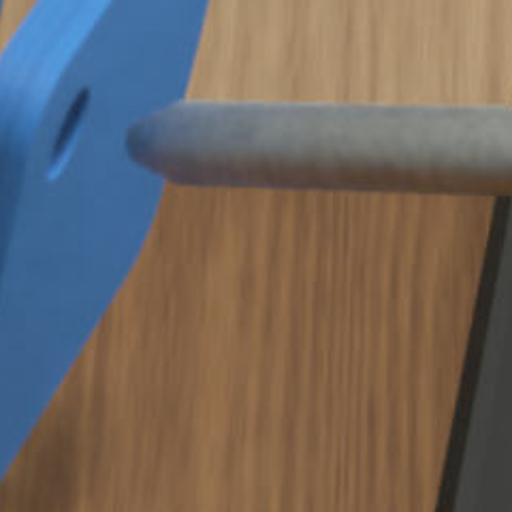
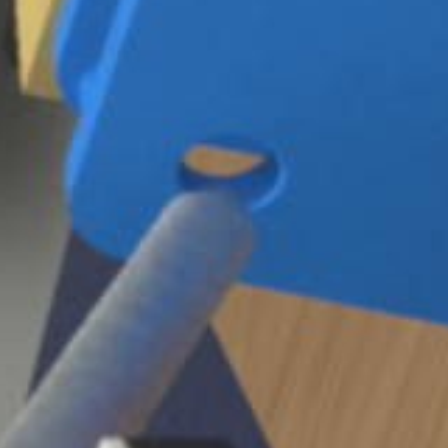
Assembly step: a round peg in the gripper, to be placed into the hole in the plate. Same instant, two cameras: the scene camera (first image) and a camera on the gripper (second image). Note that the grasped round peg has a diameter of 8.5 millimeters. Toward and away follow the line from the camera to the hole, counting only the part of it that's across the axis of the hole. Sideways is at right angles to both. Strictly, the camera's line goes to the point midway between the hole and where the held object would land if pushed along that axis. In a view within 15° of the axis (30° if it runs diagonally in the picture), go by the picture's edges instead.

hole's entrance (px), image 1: (68, 133)
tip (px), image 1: (134, 141)
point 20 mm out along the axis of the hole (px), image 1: (253, 206)
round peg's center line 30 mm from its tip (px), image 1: (420, 149)
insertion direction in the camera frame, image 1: [-0.88, -0.37, 0.29]
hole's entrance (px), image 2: (229, 174)
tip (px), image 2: (225, 205)
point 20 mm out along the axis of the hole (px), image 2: (258, 305)
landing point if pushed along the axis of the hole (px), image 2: (217, 165)
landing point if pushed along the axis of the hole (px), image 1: (74, 117)
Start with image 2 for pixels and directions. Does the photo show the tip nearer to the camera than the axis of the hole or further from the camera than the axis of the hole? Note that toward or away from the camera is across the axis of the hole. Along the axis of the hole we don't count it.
nearer
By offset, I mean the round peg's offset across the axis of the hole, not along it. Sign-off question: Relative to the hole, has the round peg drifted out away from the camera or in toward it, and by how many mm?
In toward the camera, 1.4 mm
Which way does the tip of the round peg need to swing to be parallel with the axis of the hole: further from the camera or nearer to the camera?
nearer
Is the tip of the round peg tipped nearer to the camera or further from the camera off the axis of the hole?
further
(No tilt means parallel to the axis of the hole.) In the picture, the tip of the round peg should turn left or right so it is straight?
left
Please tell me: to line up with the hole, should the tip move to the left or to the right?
right
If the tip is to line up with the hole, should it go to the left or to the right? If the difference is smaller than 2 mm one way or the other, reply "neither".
neither
